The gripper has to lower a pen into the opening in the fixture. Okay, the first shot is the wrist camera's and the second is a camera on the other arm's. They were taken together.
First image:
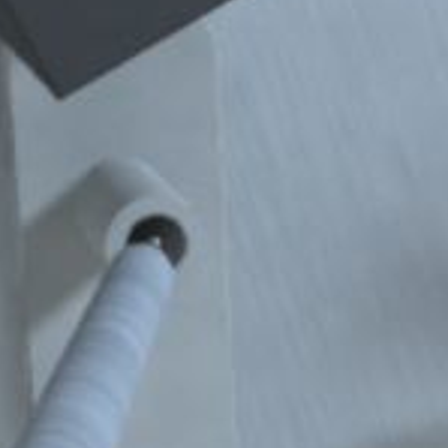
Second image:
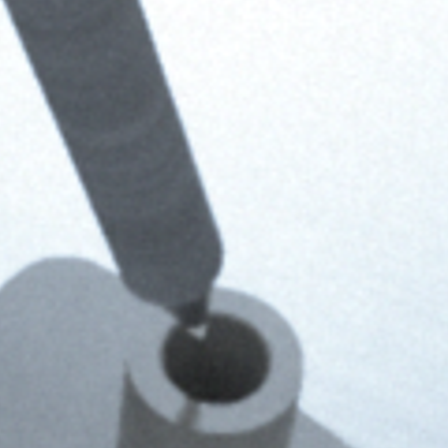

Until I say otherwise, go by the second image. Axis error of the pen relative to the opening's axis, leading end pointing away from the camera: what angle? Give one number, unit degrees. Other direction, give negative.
16

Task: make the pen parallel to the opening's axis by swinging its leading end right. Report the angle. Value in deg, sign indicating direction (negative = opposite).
-11

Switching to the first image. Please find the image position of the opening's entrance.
(156, 245)

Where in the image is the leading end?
(155, 241)

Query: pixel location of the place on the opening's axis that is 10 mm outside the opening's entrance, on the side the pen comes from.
(172, 264)

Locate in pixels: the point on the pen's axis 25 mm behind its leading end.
(132, 295)

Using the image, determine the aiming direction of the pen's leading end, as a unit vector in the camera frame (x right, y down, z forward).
[0.20, -0.17, 0.96]

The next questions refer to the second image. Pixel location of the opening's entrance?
(215, 358)

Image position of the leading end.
(200, 332)

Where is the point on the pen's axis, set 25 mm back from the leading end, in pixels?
(155, 215)

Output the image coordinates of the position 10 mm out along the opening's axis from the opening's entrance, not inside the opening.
(226, 287)

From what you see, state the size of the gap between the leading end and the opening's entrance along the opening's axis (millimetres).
2.9

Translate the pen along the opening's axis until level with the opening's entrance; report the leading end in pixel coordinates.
(197, 352)

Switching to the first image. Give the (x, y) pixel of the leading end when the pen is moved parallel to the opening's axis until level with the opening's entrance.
(151, 235)
